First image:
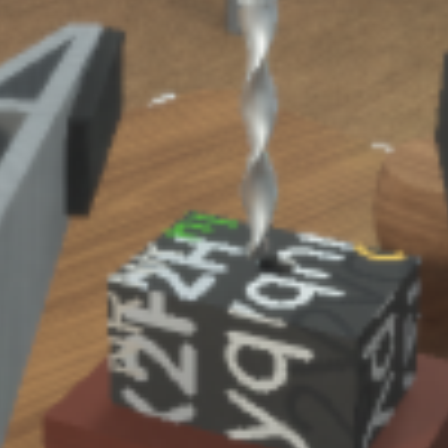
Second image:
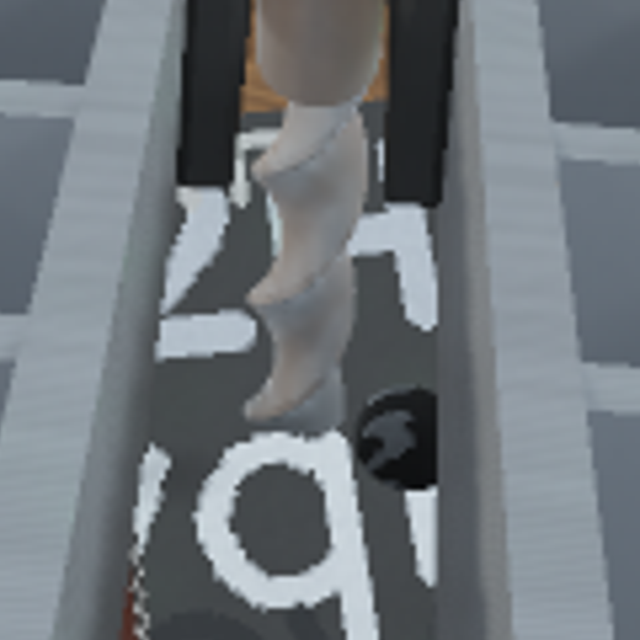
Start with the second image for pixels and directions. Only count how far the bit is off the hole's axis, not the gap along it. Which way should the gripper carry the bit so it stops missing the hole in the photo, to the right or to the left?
It should carry it to the right.
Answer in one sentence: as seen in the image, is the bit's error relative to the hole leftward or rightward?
Its error is leftward.
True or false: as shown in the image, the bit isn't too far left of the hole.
False
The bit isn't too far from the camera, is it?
No, it isn't.
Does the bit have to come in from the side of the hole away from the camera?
No
